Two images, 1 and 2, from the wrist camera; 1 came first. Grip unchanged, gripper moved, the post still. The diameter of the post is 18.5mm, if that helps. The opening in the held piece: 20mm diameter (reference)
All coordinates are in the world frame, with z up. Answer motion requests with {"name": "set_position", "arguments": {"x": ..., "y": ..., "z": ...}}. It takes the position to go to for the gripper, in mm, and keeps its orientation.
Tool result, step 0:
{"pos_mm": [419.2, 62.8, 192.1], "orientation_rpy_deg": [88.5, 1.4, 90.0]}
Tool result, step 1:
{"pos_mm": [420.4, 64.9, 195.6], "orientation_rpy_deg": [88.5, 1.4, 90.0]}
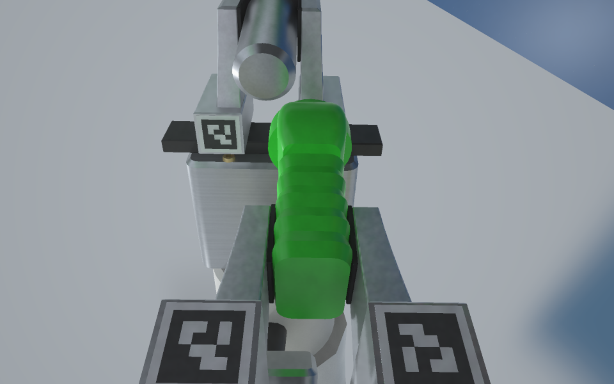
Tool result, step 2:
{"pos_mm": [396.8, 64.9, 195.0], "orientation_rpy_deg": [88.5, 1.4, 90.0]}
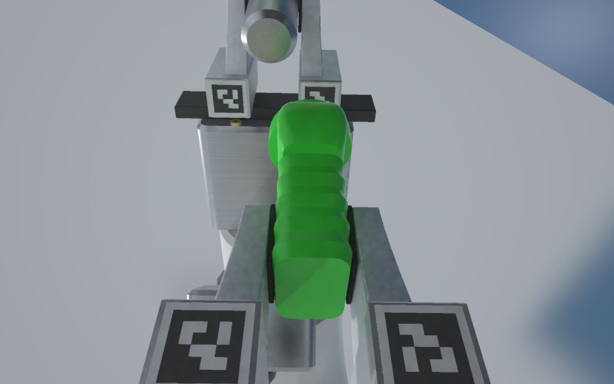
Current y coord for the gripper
64.9

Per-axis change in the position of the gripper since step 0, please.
[-22.4, 2.1, 2.9]

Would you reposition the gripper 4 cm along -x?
{"name": "set_position", "arguments": {"x": 356.8, "y": 64.9, "z": 195.0}}

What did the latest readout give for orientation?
[88.5, 1.4, 90.0]
